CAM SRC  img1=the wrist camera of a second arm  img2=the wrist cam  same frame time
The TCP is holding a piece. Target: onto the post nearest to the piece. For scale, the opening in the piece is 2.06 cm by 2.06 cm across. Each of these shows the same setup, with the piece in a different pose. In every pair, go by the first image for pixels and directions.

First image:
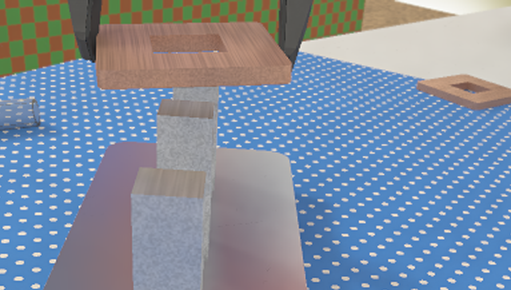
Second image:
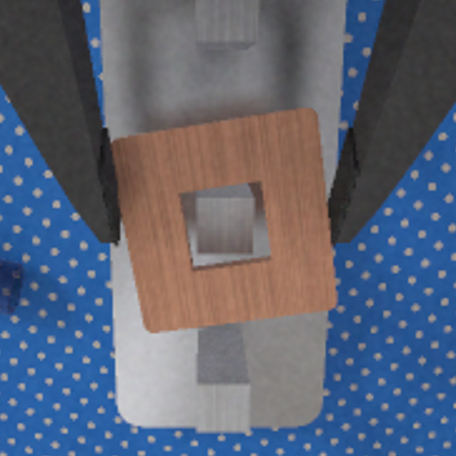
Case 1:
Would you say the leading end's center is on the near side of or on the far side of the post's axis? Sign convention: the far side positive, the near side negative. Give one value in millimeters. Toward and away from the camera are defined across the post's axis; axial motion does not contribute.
3.5

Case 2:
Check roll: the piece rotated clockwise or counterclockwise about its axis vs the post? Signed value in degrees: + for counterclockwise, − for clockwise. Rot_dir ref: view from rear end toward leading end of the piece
9

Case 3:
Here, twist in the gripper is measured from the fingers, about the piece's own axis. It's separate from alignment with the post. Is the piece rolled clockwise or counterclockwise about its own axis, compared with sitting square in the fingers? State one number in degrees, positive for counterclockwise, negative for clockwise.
9

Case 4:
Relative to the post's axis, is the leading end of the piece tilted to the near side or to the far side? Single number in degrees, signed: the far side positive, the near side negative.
1

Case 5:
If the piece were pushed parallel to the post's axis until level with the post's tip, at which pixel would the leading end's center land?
(187,104)

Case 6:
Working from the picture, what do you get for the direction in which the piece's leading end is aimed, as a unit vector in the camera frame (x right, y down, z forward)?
[-0.02, 0.83, 0.56]

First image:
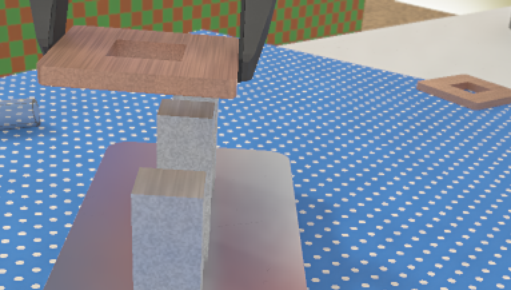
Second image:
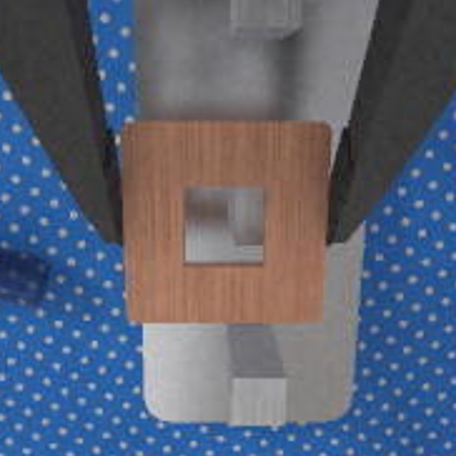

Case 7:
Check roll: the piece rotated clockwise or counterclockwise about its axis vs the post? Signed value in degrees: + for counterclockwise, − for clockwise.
0

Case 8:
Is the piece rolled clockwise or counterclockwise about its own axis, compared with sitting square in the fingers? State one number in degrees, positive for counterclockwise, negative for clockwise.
0

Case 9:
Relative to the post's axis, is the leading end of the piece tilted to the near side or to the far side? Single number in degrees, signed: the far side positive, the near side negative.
0

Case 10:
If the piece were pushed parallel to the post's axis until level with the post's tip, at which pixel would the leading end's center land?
(148,105)

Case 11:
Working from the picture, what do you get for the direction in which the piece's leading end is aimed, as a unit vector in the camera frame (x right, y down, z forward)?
[-0.08, 0.84, 0.53]

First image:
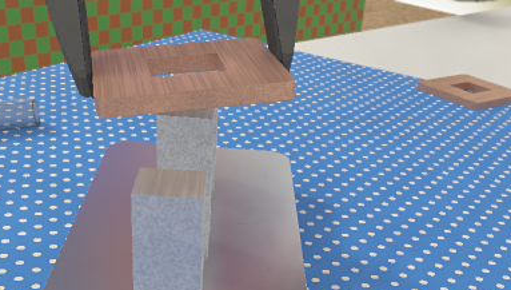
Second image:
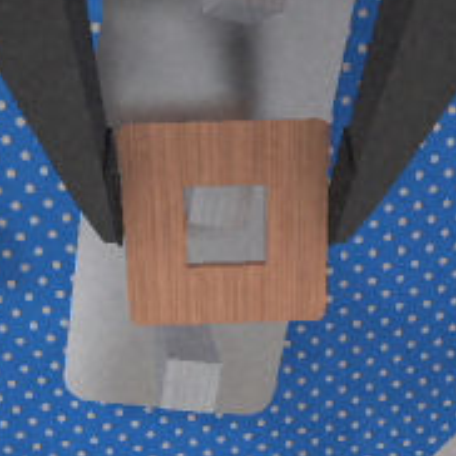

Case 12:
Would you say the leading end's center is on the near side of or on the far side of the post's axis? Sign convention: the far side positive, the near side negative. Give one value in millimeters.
-5.2

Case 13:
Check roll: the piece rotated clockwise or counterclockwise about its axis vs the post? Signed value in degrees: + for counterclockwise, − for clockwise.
11

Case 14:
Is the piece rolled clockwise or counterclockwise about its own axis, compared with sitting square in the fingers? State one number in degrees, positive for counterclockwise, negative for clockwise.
2

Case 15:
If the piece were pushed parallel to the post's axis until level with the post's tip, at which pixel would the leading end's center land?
(186,113)

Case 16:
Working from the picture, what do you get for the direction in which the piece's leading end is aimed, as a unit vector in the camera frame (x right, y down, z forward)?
[0.03, 0.84, 0.55]

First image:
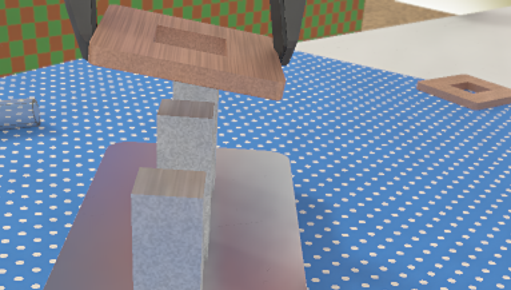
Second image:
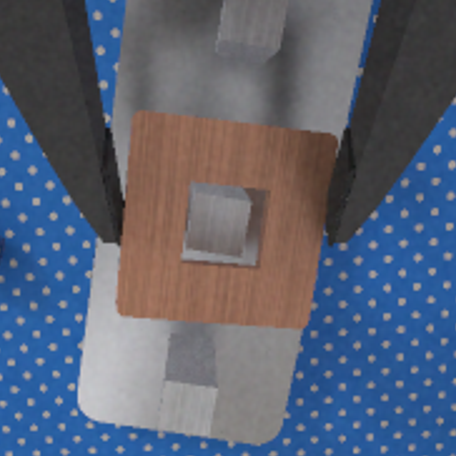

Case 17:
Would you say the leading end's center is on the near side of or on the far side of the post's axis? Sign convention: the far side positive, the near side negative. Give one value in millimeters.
2.7

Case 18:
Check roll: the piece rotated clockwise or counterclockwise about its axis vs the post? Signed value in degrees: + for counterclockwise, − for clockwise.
3

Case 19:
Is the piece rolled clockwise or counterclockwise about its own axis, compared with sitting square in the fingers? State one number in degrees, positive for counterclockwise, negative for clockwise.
-7

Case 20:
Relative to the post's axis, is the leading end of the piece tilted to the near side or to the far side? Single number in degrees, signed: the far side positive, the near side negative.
1

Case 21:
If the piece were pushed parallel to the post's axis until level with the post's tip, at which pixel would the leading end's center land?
(187,105)

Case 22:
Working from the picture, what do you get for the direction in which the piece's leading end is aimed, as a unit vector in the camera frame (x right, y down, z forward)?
[-0.21, 0.82, 0.53]
